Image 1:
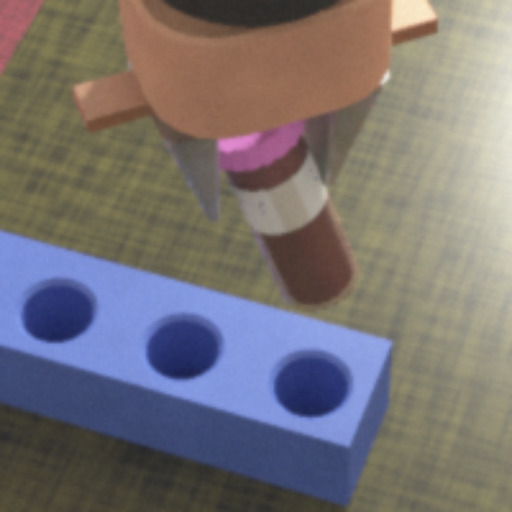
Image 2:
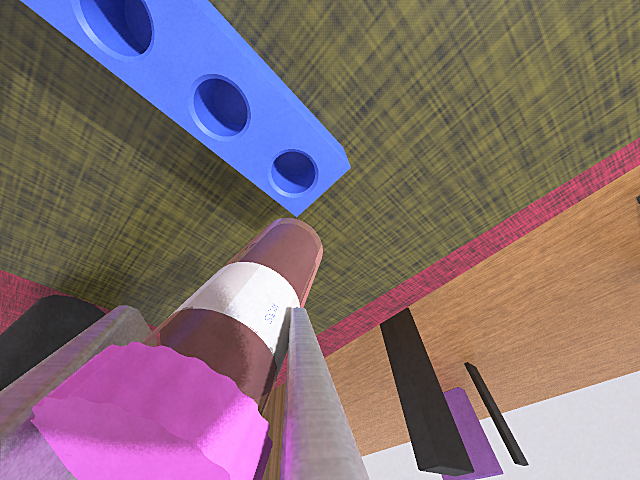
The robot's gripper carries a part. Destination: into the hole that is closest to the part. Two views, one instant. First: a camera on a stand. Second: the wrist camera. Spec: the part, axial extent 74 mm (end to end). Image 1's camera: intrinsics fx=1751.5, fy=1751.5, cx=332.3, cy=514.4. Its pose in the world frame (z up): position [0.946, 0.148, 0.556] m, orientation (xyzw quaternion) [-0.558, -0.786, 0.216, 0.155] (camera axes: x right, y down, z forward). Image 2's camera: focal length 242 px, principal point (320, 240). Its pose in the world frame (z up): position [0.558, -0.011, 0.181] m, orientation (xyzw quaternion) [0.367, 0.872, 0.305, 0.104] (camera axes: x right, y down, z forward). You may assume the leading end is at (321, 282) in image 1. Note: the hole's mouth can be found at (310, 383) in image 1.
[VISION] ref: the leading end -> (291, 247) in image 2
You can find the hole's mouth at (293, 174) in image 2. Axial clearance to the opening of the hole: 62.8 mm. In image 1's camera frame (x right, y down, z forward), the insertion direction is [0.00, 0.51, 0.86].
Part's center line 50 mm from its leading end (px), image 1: (271, 171)
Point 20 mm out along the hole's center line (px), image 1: (310, 350)
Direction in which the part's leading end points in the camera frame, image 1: [0.30, 0.58, 0.76]
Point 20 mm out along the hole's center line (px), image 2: (291, 189)
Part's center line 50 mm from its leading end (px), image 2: (228, 341)
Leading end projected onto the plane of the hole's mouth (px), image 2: (296, 183)
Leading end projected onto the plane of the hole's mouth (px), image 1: (321, 392)
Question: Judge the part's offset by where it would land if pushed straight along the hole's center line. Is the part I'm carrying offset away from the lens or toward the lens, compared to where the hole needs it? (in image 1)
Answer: It's offset toward the lens.
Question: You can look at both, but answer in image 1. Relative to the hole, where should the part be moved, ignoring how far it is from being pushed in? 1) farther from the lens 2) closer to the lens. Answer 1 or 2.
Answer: 1
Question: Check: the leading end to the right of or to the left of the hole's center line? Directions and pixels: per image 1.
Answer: Right
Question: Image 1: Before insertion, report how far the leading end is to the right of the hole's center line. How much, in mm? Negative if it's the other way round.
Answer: 3.9
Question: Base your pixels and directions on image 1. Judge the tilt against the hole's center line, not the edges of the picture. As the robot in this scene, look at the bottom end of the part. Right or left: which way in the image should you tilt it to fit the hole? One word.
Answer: left
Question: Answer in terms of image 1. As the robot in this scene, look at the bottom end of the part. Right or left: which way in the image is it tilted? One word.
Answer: right
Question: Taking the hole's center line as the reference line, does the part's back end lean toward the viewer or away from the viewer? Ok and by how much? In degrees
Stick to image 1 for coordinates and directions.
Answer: Away, 7°
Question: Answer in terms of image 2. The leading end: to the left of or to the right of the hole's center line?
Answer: Right
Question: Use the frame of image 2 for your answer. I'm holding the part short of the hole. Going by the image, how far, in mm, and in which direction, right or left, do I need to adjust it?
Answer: 2.6 mm, left
